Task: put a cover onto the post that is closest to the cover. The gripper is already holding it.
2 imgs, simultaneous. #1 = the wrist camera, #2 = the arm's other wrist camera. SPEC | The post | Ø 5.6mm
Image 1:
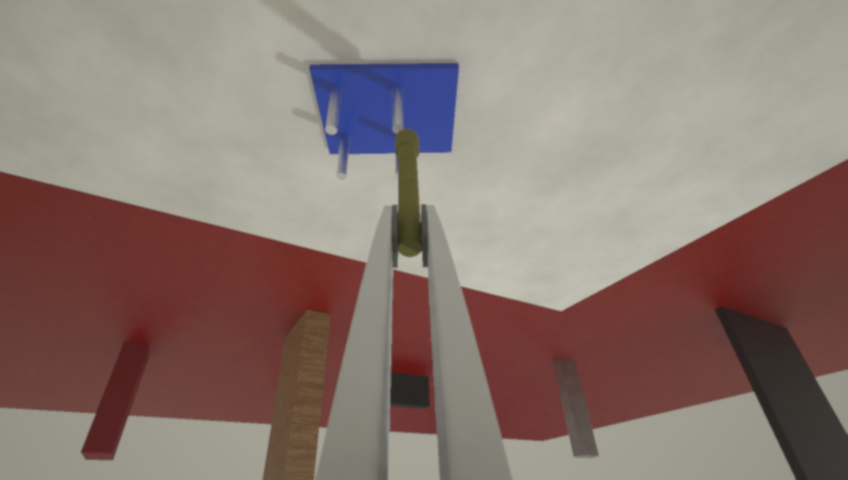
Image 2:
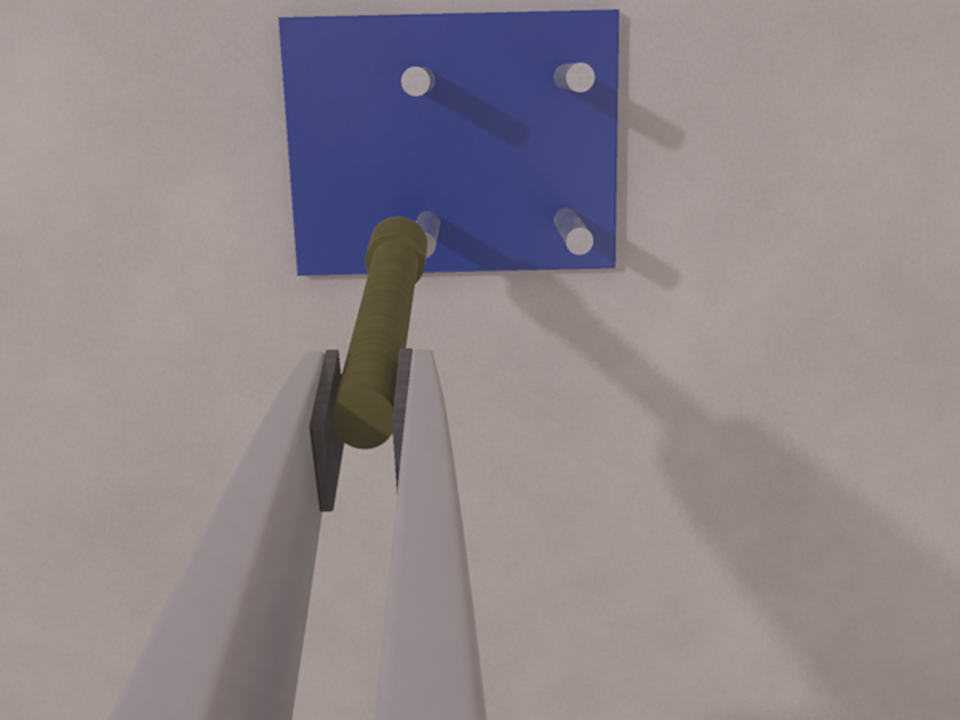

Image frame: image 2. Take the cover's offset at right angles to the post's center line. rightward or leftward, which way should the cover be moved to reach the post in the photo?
rightward
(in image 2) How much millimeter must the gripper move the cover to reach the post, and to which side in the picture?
4 mm to the right
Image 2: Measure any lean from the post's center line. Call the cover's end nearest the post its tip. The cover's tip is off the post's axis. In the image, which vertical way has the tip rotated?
Up
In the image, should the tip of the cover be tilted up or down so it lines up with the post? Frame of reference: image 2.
down
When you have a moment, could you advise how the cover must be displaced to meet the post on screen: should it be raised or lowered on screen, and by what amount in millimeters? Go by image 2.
Lowered, 1 mm
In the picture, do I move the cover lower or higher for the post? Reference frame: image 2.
Move it lower in the picture.
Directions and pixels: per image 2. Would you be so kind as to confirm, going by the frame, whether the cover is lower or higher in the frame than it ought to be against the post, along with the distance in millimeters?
Higher, 1 mm
